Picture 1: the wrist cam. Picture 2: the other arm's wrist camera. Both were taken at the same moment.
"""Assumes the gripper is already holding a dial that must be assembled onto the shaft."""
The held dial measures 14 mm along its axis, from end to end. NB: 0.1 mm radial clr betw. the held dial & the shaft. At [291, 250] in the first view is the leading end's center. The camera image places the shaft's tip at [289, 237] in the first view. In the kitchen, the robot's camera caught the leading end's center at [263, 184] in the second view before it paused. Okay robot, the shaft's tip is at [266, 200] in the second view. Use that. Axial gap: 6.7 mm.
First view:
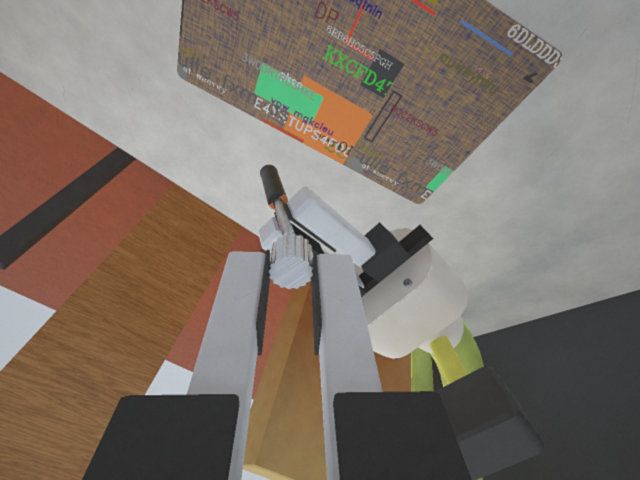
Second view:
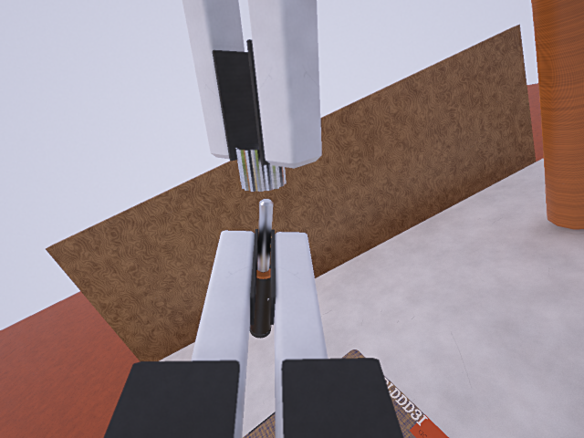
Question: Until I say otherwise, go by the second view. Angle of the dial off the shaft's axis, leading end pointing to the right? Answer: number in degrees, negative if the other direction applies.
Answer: 8.8

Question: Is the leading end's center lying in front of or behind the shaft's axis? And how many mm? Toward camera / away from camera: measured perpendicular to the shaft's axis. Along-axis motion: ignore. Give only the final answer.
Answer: In front, 1 mm

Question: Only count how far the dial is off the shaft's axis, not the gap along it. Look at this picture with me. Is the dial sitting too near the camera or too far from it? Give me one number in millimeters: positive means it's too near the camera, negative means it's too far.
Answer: +1 mm

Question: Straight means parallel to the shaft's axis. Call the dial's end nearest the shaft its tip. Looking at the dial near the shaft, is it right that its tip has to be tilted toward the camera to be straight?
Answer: No

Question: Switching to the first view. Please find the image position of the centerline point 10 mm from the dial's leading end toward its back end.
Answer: [291, 266]

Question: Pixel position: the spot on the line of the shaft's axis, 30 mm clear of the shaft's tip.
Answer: [304, 286]

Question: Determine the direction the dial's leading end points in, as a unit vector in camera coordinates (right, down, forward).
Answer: [-0.06, -0.58, 0.82]

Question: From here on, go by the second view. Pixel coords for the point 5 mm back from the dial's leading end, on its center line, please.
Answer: [262, 170]

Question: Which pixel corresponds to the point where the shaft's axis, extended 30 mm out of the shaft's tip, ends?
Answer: [270, 116]

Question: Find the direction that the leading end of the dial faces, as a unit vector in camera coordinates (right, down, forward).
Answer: [0.07, 0.92, 0.39]

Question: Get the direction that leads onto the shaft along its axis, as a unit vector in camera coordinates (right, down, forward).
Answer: [-0.09, 0.87, 0.49]

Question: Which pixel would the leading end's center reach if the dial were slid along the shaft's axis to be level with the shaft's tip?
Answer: [263, 201]

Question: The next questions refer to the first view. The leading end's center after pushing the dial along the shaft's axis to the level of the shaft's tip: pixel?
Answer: [288, 240]

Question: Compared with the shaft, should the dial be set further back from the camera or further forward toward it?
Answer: Further forward
